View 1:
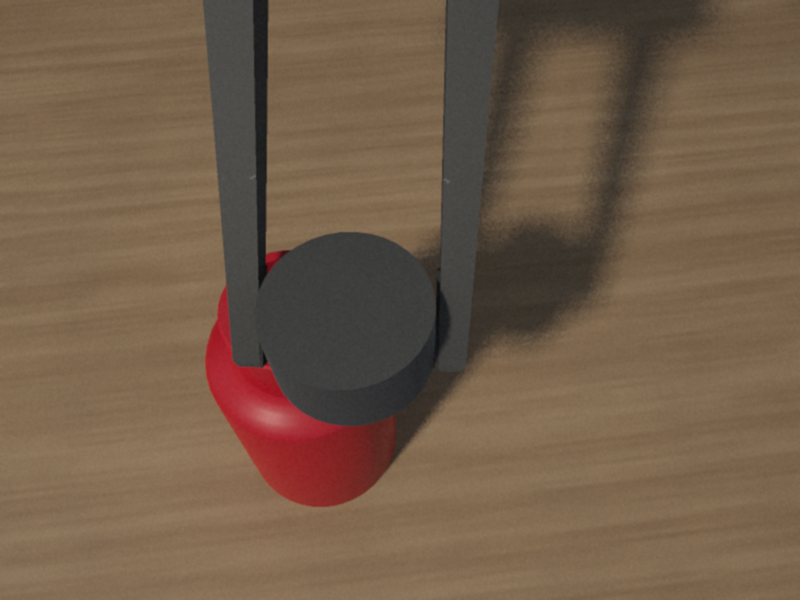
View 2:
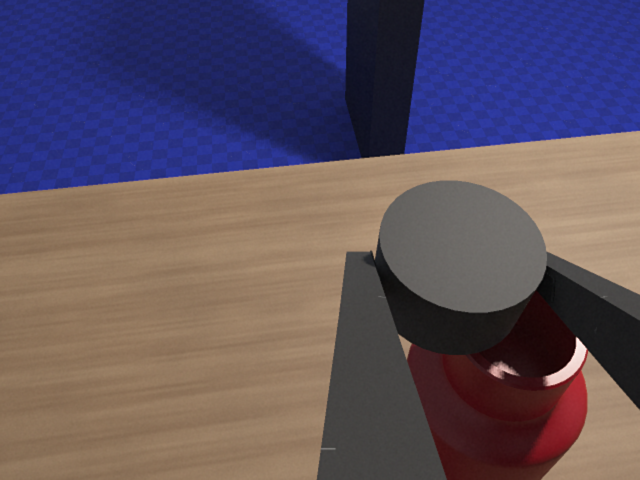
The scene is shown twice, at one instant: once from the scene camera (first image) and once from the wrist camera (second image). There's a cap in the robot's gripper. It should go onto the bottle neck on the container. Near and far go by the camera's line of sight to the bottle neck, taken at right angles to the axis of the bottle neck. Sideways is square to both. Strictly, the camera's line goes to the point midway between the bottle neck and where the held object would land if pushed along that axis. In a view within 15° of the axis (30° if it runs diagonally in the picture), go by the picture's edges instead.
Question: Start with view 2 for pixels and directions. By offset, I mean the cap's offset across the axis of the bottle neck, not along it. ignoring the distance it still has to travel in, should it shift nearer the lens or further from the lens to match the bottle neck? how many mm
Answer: nearer the lens, 2.3 mm
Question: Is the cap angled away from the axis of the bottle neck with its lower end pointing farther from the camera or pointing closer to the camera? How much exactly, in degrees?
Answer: farther, 1°
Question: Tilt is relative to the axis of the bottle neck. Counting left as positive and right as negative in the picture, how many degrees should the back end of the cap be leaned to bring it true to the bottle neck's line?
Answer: 3°
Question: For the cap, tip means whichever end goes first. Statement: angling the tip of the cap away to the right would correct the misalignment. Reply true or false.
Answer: true
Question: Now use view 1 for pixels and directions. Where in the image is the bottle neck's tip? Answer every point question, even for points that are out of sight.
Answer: [284, 306]
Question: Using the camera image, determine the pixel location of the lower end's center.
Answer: [353, 349]
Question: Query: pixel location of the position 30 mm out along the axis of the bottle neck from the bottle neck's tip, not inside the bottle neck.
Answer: [265, 245]
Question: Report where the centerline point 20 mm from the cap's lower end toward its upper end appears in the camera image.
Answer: [345, 309]
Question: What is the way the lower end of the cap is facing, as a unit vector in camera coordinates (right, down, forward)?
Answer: [0.04, 0.50, 0.87]
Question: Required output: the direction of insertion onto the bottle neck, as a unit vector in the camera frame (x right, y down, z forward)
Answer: [0.01, 0.46, 0.89]
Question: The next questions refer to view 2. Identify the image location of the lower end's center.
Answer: [445, 287]
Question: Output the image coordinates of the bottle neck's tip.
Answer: [520, 327]
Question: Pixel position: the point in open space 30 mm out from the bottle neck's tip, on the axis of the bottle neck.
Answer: [556, 255]
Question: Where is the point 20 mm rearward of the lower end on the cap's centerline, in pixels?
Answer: [461, 243]
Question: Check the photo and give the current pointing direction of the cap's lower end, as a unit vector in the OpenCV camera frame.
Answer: [-0.03, 0.62, 0.79]
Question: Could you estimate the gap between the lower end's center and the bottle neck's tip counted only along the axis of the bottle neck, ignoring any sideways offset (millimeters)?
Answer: 1.2 mm
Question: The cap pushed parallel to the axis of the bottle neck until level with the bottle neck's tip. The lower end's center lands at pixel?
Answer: [444, 290]
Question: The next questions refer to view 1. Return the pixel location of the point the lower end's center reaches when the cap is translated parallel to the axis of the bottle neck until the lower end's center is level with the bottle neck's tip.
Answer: [353, 351]
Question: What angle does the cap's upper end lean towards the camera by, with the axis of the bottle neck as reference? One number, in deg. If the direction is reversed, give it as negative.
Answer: -3
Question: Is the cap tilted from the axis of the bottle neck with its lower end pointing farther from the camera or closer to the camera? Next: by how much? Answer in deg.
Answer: closer, 3°
